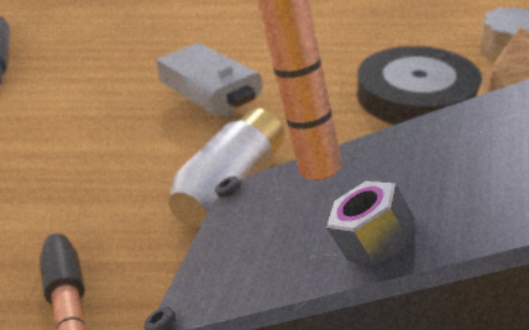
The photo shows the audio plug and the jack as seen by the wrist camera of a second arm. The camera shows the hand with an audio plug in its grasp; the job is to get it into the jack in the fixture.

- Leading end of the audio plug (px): (321,172)
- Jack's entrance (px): (359,203)
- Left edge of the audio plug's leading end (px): (307,177)
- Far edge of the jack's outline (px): (354,195)
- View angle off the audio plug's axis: 59 degrees
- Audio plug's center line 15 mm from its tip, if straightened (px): (269,86)
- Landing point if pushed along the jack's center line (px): (365,243)
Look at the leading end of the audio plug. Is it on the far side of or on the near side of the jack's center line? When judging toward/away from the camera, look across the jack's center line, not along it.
Near side
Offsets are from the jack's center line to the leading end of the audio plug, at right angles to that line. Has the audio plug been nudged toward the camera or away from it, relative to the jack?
Toward it
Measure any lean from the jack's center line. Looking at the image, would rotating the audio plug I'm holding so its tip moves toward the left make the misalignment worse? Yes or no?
Yes
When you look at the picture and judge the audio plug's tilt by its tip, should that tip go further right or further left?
The tip should go further right.
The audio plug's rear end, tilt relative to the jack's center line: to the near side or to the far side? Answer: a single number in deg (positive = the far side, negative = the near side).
-6
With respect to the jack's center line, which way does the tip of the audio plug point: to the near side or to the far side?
Far side
